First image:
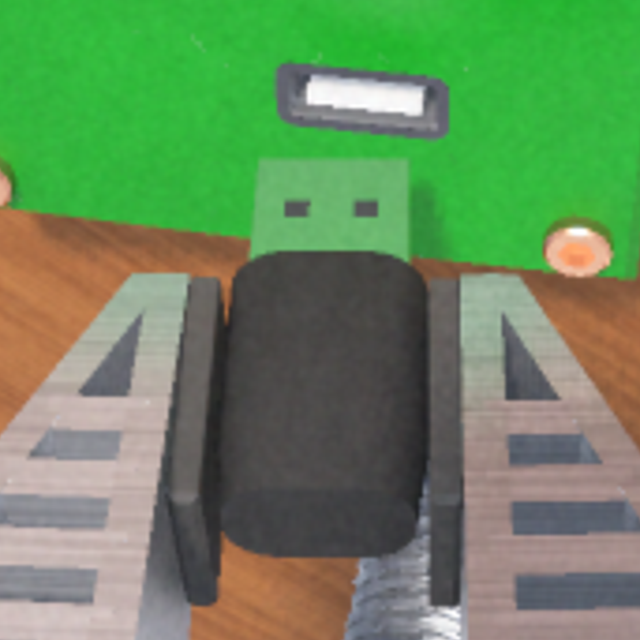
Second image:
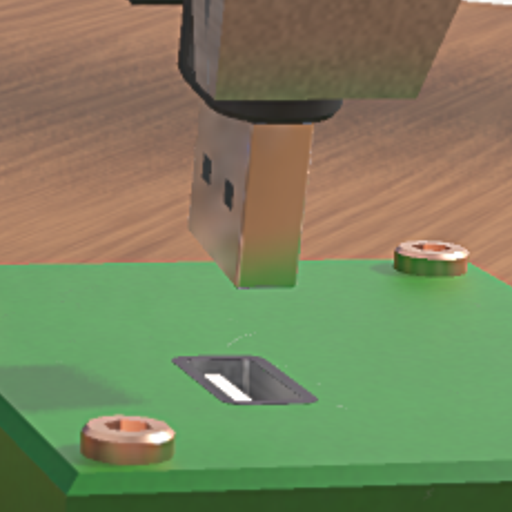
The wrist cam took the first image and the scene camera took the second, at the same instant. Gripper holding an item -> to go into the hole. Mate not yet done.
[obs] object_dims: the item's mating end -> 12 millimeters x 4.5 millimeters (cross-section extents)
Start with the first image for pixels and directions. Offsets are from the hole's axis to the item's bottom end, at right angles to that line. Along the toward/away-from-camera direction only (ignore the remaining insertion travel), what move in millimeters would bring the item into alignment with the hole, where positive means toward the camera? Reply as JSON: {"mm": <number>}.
{"mm": 1}
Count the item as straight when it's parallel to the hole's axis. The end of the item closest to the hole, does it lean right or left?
It leans left.
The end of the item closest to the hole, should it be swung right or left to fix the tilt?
It should be swung right.
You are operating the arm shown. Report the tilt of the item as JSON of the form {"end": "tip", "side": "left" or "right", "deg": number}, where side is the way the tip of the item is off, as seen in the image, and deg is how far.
{"end": "tip", "side": "left", "deg": 8}
